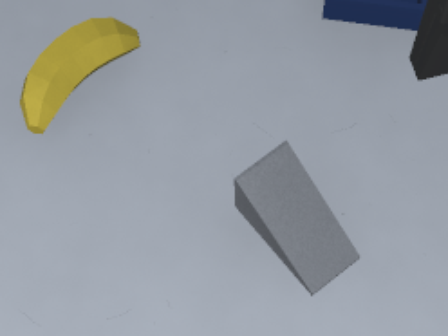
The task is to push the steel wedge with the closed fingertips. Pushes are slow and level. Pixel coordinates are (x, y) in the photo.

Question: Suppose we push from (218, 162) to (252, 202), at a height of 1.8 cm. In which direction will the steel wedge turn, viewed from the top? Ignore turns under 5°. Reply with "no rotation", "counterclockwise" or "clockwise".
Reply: counterclockwise
